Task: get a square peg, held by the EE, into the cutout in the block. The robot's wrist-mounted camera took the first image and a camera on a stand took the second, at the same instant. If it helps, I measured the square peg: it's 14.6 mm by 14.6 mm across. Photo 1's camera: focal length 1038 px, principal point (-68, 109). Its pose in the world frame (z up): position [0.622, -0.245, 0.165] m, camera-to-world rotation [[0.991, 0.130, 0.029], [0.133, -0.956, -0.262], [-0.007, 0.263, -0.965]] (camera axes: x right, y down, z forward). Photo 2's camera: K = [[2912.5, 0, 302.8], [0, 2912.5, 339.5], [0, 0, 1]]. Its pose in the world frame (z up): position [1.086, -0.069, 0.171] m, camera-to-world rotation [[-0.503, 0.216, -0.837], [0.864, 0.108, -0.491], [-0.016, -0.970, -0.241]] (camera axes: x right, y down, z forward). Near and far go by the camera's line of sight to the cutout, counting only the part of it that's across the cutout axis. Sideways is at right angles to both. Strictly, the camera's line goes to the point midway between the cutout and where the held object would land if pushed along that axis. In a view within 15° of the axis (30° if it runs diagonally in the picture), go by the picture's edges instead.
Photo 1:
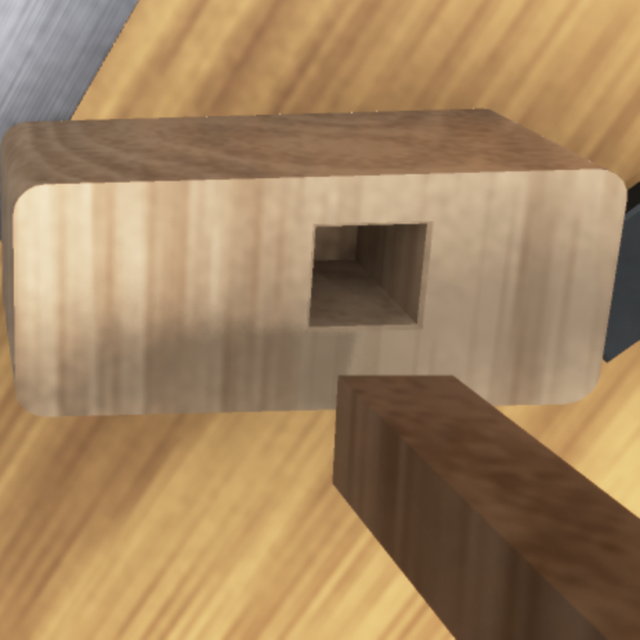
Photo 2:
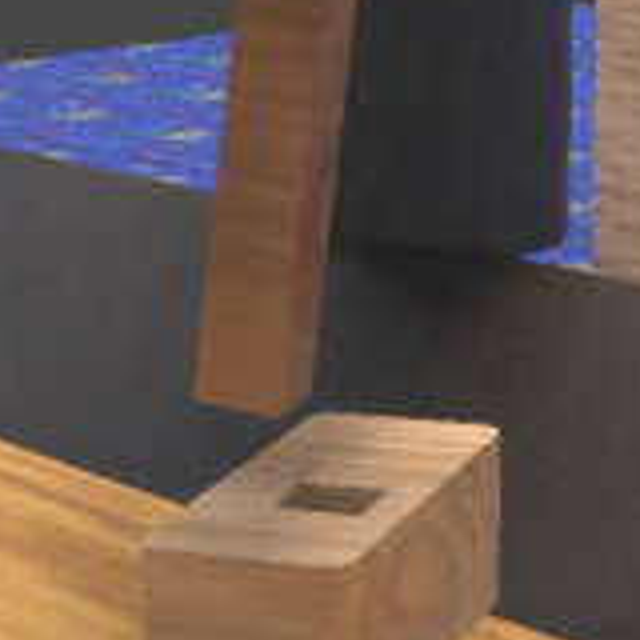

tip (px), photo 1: (392, 429)
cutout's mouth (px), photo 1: (368, 277)
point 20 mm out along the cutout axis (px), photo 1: (434, 347)
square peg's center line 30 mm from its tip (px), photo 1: (524, 559)
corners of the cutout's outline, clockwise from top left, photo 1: (317, 227), (429, 224), (418, 326), (309, 328)
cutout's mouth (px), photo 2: (329, 497)
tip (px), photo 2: (252, 397)
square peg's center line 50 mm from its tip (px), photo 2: (285, 103)
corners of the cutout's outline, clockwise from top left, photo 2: (269, 506), (302, 480), (389, 488), (358, 514)
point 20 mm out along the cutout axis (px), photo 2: (328, 379)
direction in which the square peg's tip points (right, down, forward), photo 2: [-0.11, 0.95, 0.30]
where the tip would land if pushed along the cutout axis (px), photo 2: (253, 486)
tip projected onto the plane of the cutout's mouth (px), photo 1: (347, 369)
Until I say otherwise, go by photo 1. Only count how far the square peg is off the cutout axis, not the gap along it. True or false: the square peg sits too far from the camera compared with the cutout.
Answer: True
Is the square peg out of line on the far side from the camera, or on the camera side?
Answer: On the far side from the camera, 10 mm.
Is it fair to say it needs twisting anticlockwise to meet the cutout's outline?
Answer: Yes
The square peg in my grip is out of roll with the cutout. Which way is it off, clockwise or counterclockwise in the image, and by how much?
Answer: Clockwise, by 2°.
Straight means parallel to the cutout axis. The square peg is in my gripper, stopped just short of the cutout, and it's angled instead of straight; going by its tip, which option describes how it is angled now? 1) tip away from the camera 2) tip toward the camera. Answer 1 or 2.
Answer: 1
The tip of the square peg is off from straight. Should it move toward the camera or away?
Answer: toward
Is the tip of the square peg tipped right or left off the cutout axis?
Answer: left
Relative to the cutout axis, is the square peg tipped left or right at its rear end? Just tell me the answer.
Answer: right
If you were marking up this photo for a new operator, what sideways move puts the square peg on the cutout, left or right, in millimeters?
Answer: Right, 10 mm
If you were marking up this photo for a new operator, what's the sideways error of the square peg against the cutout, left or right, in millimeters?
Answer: Left, 10 mm
